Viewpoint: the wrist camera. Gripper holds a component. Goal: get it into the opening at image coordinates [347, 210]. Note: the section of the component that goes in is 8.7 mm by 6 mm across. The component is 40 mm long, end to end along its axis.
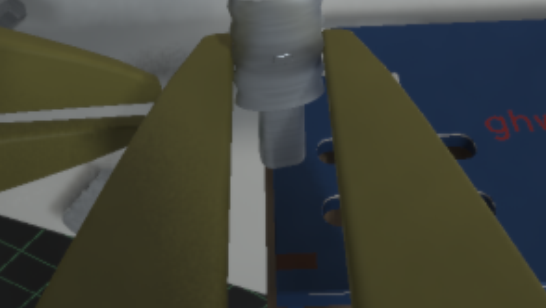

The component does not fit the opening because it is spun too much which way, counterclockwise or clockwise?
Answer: counterclockwise
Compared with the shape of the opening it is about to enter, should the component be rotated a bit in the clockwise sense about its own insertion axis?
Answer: Yes
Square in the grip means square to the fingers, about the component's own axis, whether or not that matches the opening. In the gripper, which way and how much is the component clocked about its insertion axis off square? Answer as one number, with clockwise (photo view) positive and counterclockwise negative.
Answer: -10.6°
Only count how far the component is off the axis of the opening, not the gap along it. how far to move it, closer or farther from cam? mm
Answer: closer, 1.8 mm
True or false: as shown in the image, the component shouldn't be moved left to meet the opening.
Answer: True
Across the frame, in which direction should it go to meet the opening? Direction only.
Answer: right
